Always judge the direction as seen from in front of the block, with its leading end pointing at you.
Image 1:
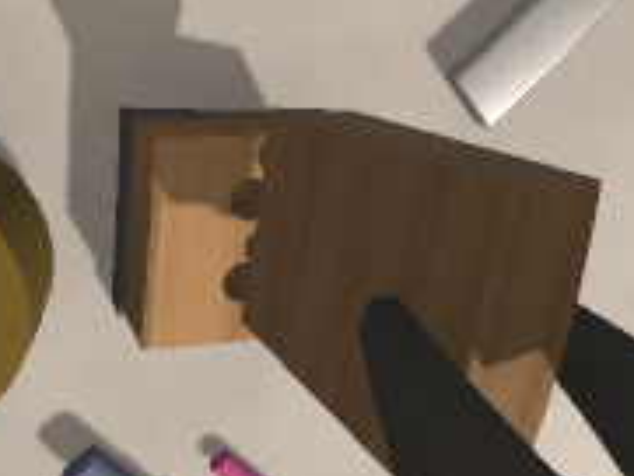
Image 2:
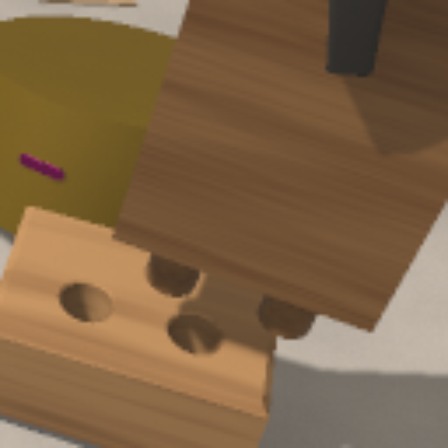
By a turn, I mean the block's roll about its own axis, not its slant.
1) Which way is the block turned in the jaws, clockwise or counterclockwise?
counterclockwise
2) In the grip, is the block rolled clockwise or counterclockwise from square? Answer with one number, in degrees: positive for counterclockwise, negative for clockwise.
4
